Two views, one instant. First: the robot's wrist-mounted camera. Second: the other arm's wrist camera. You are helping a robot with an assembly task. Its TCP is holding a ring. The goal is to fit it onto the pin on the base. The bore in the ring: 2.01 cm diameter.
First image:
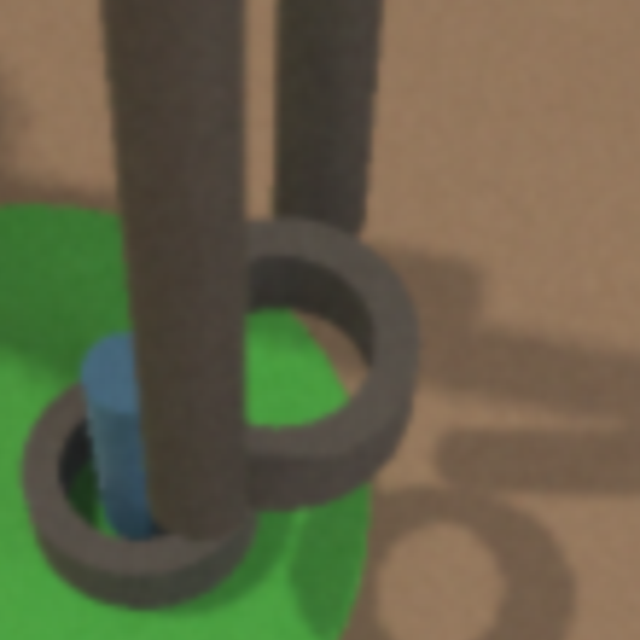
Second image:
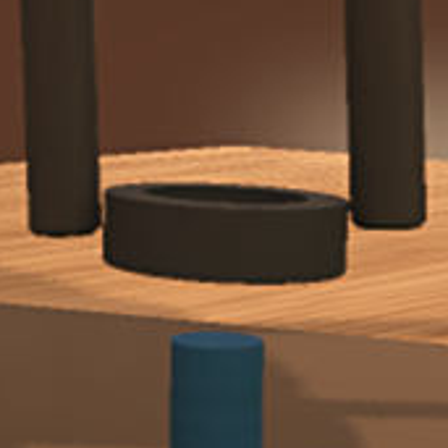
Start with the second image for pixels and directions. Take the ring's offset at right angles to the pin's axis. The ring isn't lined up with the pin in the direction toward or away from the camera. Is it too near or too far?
Too far
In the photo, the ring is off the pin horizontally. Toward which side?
The right side
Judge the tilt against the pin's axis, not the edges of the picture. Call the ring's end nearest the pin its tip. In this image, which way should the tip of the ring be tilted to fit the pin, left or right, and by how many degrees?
Right, 2 degrees
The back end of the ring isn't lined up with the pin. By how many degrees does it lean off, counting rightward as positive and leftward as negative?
+2°
